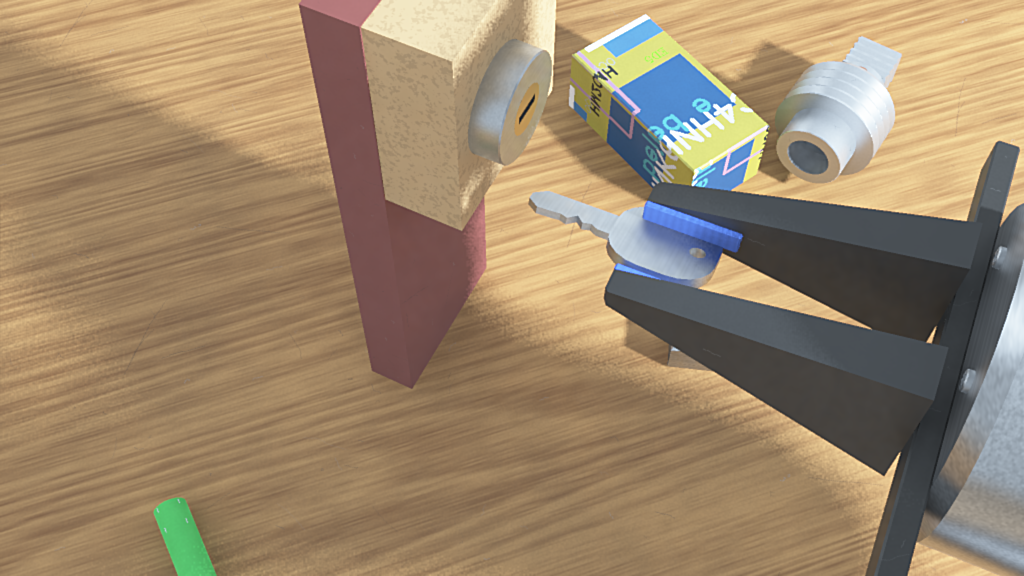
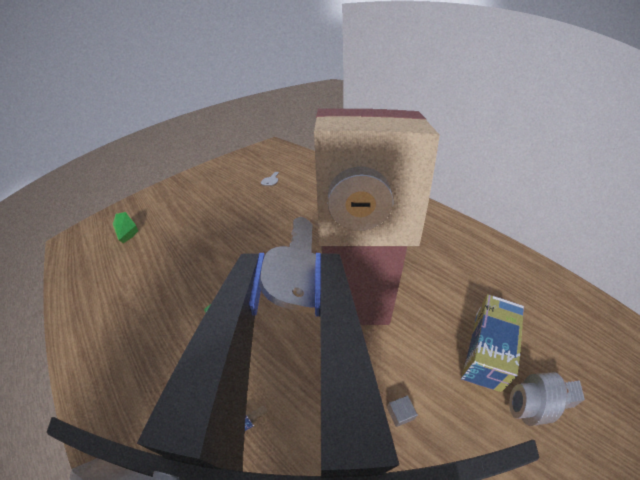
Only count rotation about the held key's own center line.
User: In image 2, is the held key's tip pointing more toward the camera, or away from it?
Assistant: Away
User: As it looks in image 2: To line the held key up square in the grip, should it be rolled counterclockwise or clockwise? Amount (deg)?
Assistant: 19° counterclockwise
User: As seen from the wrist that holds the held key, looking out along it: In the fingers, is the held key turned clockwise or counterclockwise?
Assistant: Clockwise
